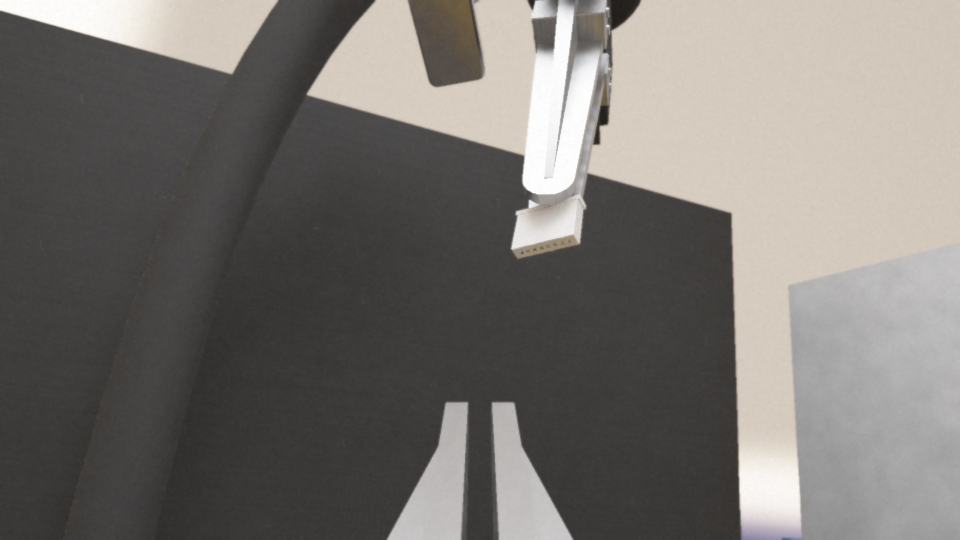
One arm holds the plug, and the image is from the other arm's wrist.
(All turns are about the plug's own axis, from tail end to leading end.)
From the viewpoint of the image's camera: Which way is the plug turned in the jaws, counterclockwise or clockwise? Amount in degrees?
counterclockwise, 18°

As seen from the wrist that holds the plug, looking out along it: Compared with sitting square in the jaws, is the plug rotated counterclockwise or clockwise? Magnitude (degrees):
clockwise, 18°

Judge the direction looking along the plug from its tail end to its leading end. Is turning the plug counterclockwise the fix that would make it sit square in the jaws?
yes
